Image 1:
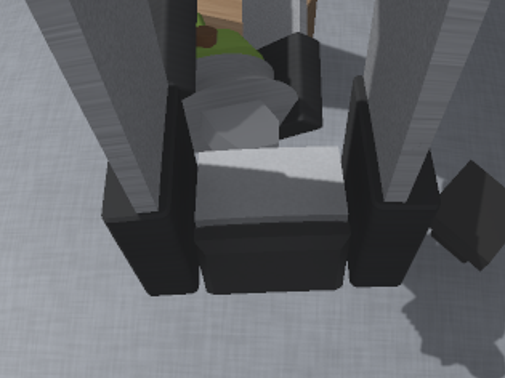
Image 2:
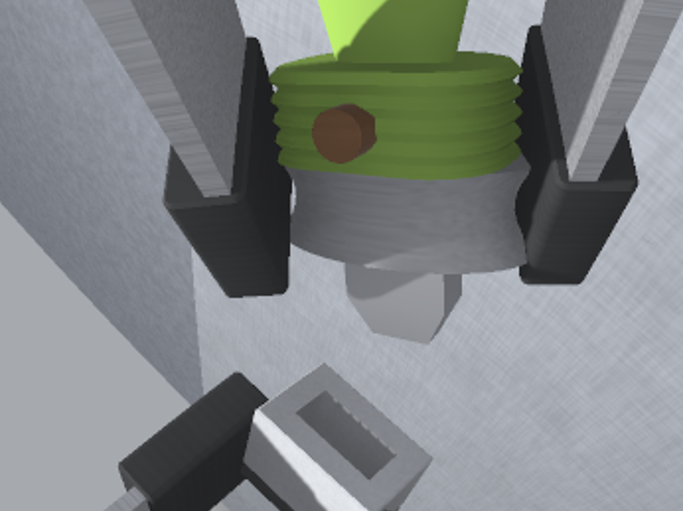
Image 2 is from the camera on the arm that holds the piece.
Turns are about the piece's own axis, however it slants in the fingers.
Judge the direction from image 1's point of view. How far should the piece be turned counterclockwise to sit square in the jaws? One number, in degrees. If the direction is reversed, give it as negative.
-27
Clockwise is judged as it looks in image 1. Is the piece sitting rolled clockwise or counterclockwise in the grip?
Counterclockwise
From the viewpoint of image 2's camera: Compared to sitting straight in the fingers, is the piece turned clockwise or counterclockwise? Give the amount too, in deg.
Clockwise, 27°
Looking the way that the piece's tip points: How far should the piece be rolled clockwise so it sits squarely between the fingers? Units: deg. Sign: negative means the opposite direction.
-27
